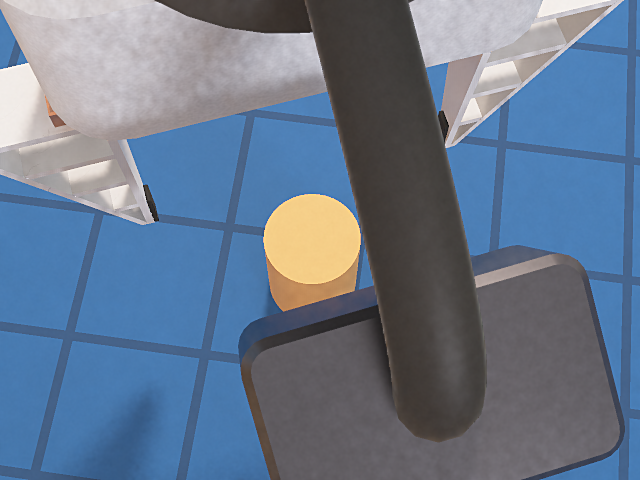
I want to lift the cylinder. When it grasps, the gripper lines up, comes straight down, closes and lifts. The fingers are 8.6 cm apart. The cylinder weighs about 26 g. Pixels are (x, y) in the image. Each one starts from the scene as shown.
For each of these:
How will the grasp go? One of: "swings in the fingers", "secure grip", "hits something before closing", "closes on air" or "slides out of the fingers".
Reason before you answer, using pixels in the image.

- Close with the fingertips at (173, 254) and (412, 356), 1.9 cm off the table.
Way in: clear.
The fingers overlap it by 2.1 cm from their tips.
They meet a corner or a slope.
That's too steep for friction to hold.
Answer: slides out of the fingers

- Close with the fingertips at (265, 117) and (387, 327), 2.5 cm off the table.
Way in: clear.
The fingers overlap it by 1.5 cm from their tips.
They meet a corner or a slope.
That's too steep for friction to hold.
Answer: slides out of the fingers

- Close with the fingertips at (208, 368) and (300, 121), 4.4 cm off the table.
Way in: clear.
Between the pads: nothing. They close 0.4 cm short of it.
Answer: closes on air
